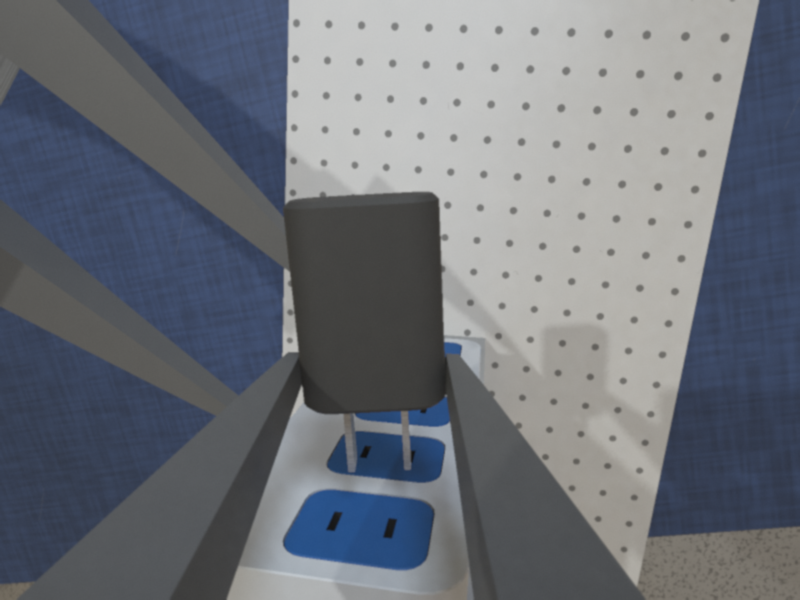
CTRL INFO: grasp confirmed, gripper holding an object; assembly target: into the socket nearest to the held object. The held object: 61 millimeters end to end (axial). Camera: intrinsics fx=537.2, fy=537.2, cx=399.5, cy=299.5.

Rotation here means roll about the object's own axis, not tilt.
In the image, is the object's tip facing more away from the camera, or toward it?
away
